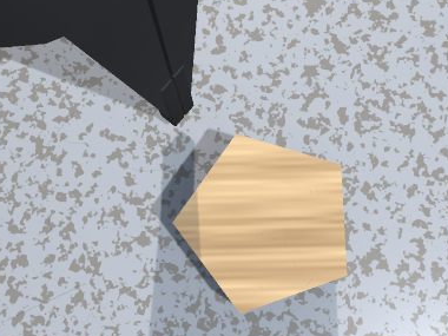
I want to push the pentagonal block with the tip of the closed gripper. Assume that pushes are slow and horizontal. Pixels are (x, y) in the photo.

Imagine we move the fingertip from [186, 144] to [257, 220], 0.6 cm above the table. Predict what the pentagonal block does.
It slides along with almost no turn.
